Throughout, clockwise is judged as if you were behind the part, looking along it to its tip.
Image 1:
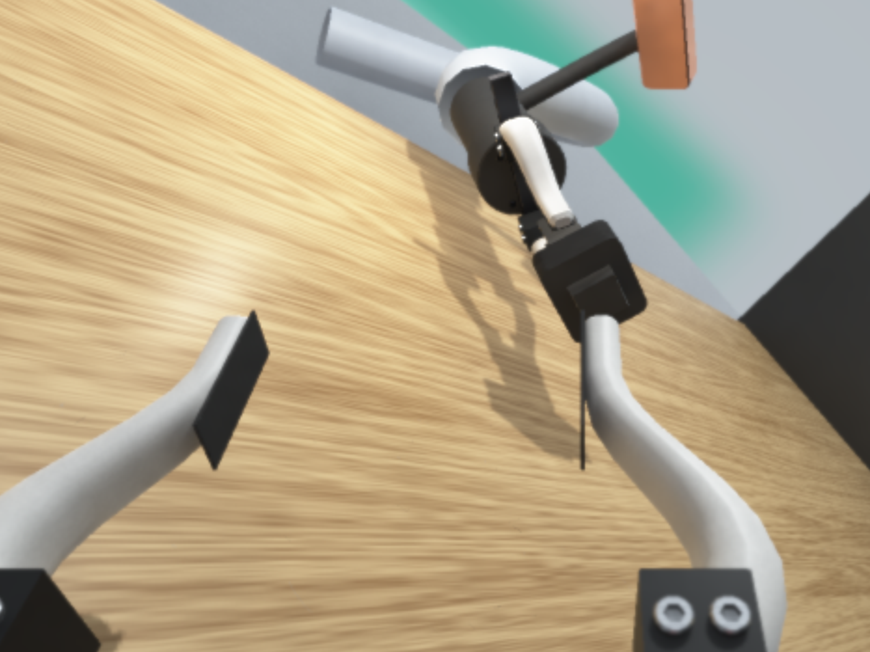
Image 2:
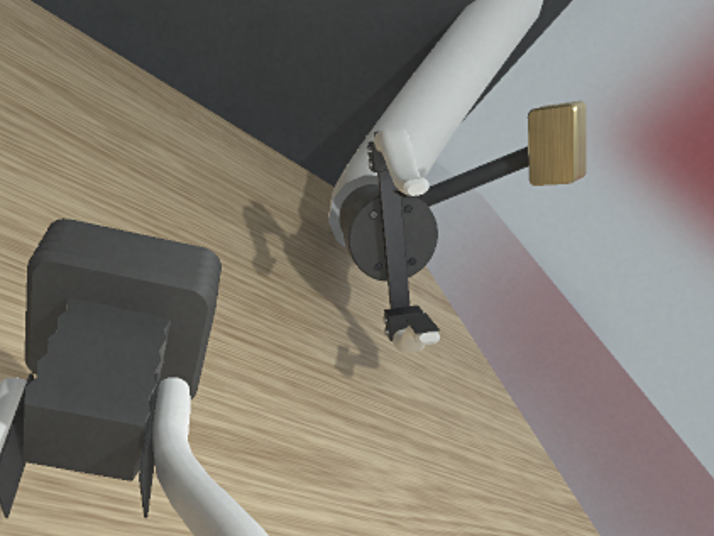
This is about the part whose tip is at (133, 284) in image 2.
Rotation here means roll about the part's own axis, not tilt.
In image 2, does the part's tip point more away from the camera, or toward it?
away
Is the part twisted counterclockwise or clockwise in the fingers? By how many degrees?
clockwise, 12 degrees
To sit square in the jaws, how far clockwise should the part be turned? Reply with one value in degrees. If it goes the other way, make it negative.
-12
